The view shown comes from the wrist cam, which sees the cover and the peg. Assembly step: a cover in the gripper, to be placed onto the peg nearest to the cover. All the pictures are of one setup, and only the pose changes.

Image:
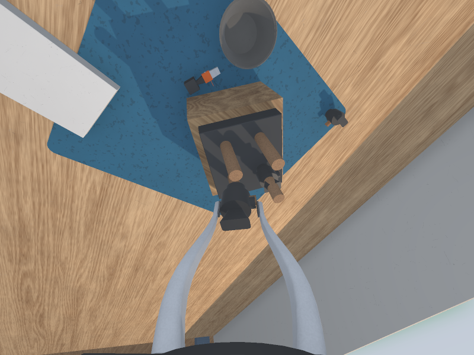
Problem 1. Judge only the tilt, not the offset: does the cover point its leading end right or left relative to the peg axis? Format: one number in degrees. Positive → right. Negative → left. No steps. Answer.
12
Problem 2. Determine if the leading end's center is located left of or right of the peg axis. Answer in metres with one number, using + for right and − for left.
-0.0040
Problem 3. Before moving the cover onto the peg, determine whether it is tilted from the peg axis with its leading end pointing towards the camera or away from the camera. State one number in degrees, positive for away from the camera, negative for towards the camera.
4
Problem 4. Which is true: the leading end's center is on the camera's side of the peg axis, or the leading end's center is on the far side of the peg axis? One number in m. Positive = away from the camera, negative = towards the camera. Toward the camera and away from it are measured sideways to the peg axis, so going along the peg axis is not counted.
0.0010
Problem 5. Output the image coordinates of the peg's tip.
[235, 175]
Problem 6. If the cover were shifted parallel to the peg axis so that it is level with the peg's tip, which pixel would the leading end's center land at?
[232, 177]
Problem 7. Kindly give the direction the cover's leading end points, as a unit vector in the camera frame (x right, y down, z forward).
[0.01, -0.61, 0.80]

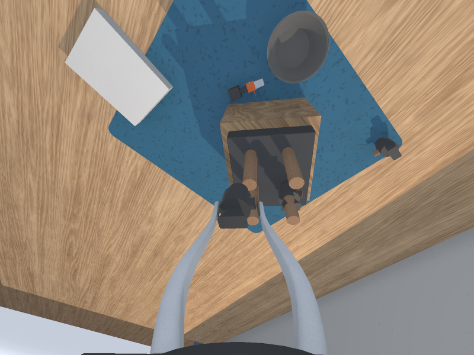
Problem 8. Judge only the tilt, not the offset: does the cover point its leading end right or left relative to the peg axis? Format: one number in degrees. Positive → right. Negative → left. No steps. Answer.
2
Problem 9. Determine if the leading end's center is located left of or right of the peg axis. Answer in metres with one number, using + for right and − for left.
-0.0101
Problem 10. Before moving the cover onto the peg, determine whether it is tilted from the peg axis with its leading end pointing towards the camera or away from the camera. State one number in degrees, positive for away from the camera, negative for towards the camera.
3
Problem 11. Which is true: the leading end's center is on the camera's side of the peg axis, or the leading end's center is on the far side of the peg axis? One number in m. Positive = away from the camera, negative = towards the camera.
0.0007
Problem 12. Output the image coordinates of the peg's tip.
[249, 185]
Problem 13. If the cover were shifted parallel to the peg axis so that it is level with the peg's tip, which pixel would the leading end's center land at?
[239, 184]
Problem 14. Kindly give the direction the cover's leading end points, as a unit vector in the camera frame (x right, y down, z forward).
[0.11, -0.52, 0.84]
